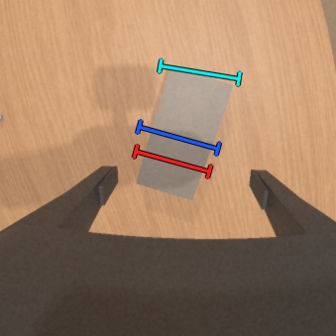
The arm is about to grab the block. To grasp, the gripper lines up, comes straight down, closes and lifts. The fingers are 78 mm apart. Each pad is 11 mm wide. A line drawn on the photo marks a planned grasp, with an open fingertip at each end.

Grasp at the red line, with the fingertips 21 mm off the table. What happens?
It's held firmly, and lifts cleanly.
